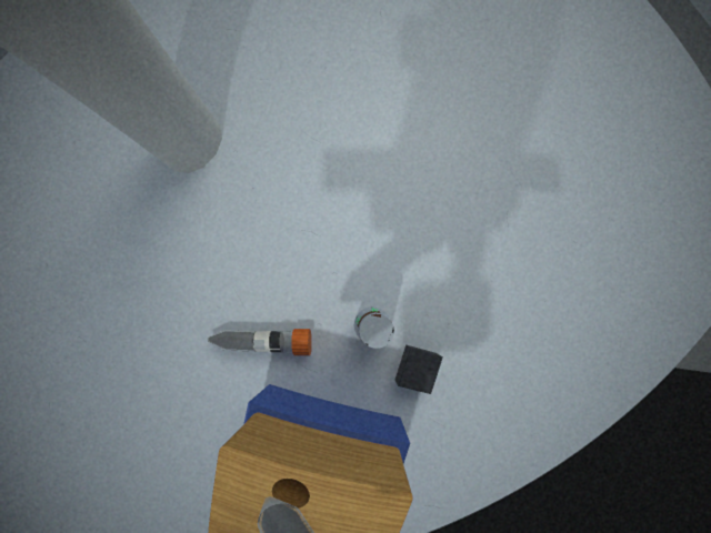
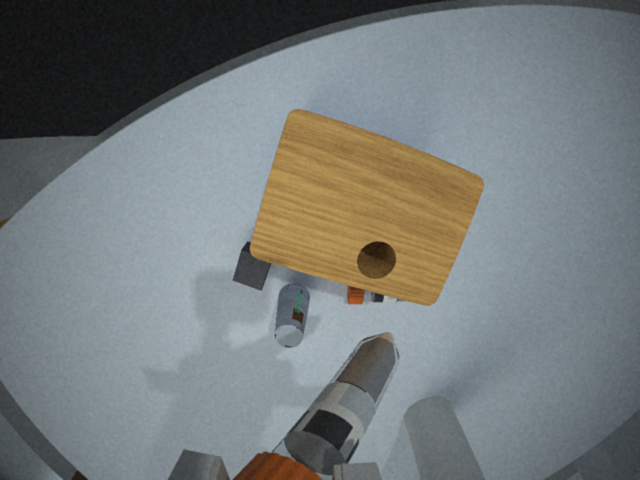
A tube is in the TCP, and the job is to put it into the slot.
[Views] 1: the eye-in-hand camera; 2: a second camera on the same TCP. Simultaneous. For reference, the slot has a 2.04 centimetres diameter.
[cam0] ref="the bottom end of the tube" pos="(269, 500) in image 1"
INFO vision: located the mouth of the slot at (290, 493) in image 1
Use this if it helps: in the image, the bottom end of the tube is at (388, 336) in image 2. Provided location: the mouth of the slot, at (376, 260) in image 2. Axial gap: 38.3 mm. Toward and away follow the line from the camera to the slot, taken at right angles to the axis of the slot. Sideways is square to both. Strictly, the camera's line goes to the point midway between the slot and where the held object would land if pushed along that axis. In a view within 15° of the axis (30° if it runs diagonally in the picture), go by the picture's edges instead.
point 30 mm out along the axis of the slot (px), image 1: (278, 525)
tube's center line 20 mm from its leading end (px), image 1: (283, 527)
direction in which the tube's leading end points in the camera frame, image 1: [-0.46, 0.10, 0.88]
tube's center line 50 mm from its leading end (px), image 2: (340, 416)
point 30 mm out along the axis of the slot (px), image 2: (390, 285)
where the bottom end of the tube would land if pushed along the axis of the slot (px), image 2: (373, 295)
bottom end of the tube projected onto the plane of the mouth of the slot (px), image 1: (287, 462)
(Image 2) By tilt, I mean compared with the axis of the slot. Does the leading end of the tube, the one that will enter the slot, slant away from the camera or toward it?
away
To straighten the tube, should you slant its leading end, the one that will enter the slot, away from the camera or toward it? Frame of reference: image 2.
toward
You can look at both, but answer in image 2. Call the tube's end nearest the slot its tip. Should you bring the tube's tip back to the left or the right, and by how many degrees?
The left, 24°
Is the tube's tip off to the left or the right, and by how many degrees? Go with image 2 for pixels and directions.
The right, 24°
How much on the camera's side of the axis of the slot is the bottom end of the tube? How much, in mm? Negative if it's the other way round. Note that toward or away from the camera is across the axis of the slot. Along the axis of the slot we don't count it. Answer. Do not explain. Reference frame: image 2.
-18
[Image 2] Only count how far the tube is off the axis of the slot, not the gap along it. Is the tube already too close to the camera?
No
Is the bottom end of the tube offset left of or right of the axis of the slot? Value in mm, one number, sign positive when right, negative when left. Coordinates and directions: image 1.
-8
